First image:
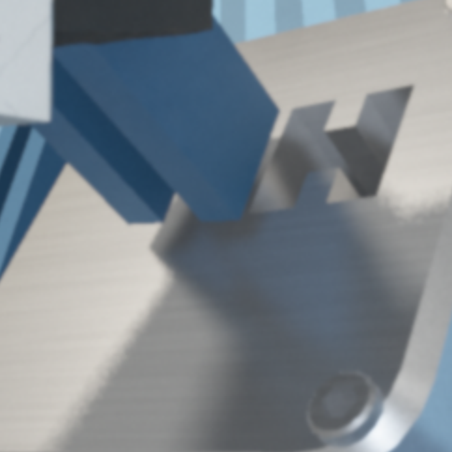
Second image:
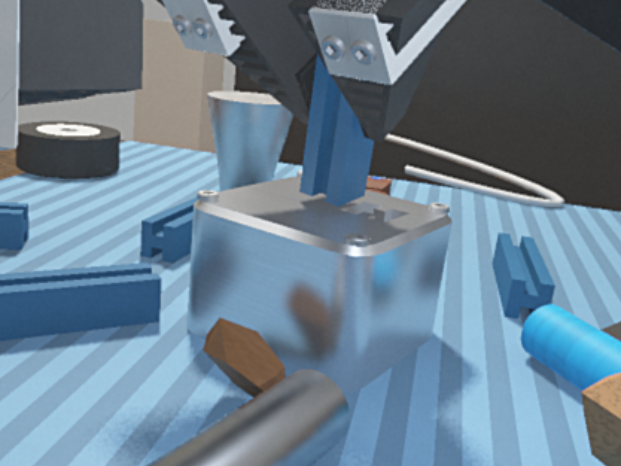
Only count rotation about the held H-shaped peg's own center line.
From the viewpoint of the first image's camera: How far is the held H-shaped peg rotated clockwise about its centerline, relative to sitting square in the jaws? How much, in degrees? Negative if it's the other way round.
-4

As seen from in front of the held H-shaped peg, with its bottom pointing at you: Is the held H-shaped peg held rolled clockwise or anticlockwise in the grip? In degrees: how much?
4 deg clockwise
